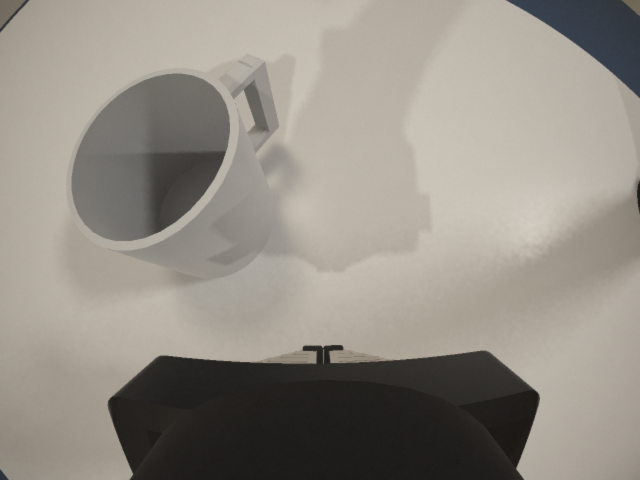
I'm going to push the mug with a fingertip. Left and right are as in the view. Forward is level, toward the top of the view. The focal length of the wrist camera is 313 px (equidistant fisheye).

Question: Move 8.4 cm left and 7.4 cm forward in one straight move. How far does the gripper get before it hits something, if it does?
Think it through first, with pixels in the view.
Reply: Path of the gripper's tip: (323, 358) to (158, 197)
Height above the table: 5.5 cm to 5.5 cm
After 5.7 cm, a finger hits the mug at (133, 251).
Answer: About 5.7 cm
